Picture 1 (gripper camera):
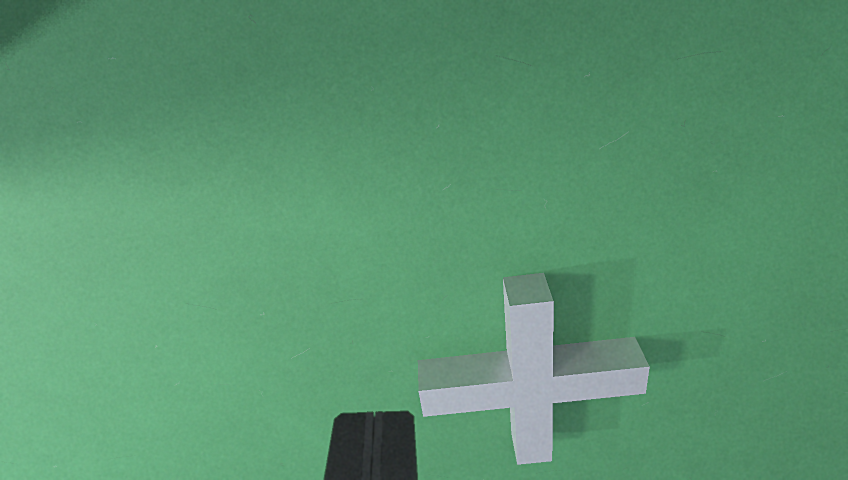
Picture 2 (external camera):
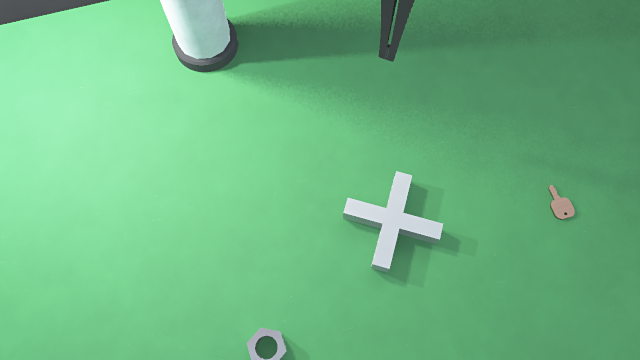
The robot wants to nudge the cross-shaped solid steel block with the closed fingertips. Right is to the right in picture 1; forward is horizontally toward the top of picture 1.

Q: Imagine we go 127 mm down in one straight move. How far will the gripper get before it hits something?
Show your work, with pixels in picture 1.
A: Path of the gripper's tip: (375, 417) to (388, 162)
Height above the table: 138 mm to 12 mm
Nothing is in the way.
Answer: All the way
